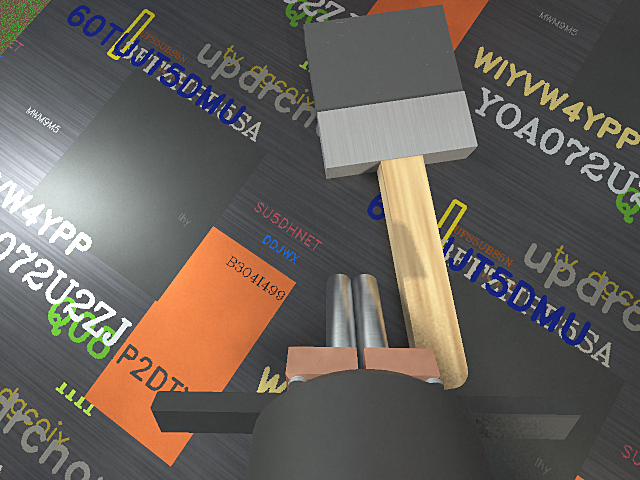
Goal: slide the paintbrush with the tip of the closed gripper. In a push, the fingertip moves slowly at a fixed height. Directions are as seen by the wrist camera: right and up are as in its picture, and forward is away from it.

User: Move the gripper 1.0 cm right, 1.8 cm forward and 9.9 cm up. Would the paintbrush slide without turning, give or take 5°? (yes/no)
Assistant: no
